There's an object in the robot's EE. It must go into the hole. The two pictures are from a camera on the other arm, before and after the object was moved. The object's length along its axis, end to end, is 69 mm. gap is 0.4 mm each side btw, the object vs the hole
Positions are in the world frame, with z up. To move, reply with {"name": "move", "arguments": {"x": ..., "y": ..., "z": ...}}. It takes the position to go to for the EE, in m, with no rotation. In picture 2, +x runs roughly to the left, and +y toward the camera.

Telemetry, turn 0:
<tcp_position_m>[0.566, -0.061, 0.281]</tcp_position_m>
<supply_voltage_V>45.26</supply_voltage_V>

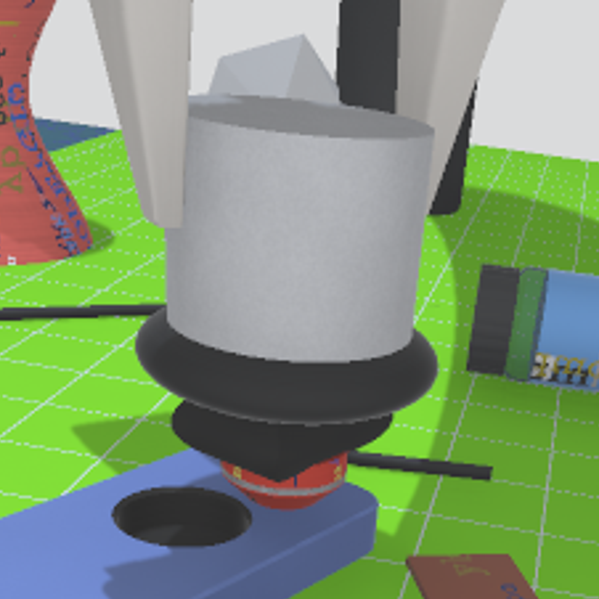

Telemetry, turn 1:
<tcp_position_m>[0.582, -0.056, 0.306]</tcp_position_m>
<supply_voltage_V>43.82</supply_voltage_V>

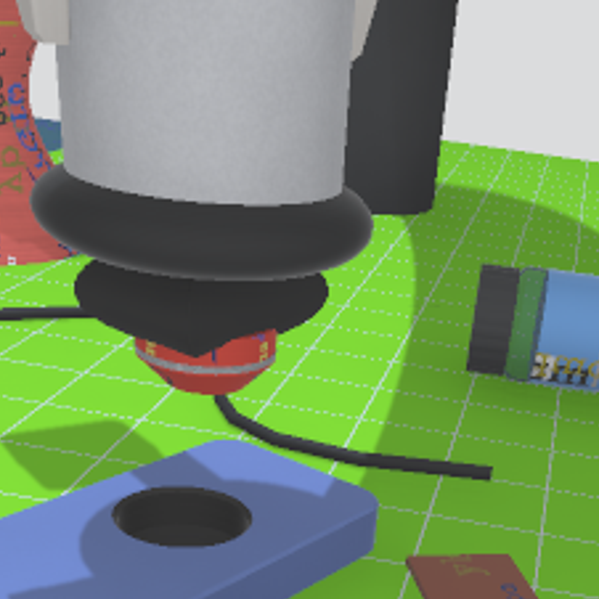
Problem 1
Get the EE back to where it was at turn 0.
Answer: {"name": "move", "arguments": {"x": 0.566, "y": -0.061, "z": 0.281}}
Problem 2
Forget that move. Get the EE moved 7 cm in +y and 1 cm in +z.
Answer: {"name": "move", "arguments": {"x": 0.582, "y": 0.014, "z": 0.316}}
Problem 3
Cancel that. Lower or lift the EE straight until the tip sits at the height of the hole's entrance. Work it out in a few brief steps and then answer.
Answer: Now at [0.582, -0.056, 0.306]
Move by [0.000, 0.000, -0.029]
x: 0.582 + 0.000 = 0.582
y: -0.056 + 0.000 = -0.056
z: 0.306 - 0.029 = 0.277
Answer: {"name": "move", "arguments": {"x": 0.582, "y": -0.056, "z": 0.277}}
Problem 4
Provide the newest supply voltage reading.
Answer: 43.82 V
